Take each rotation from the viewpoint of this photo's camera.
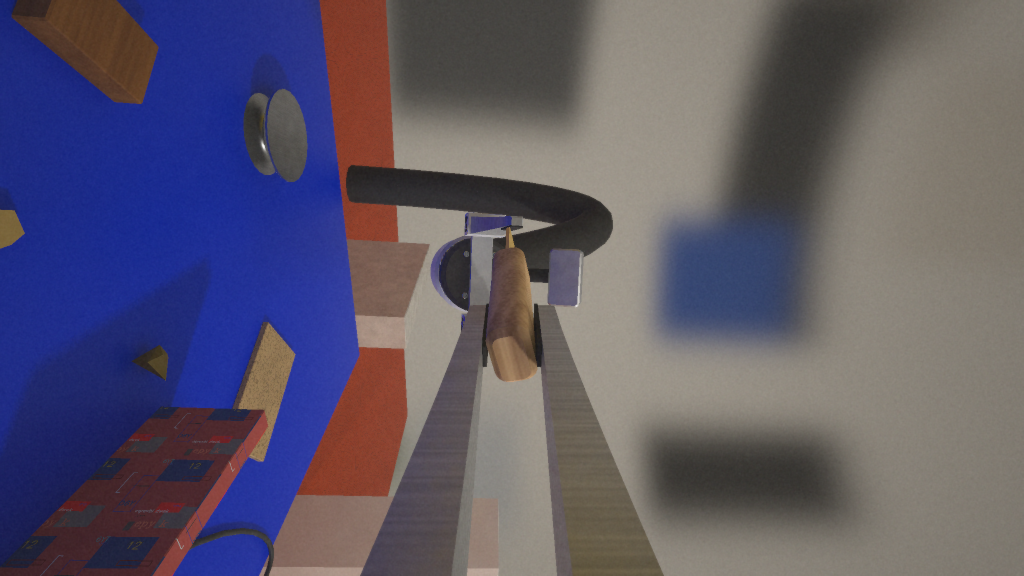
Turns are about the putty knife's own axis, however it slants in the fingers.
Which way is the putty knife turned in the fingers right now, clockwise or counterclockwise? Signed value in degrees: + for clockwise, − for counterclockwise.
-13
